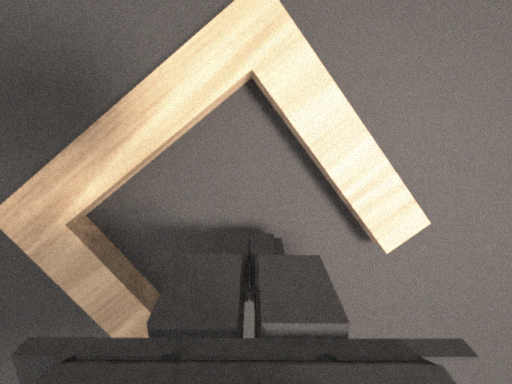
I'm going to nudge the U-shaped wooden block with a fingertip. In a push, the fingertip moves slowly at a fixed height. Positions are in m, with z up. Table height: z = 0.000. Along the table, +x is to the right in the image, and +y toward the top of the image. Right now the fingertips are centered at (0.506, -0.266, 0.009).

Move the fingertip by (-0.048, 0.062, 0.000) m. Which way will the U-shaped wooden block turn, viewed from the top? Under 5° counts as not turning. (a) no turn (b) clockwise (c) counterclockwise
a
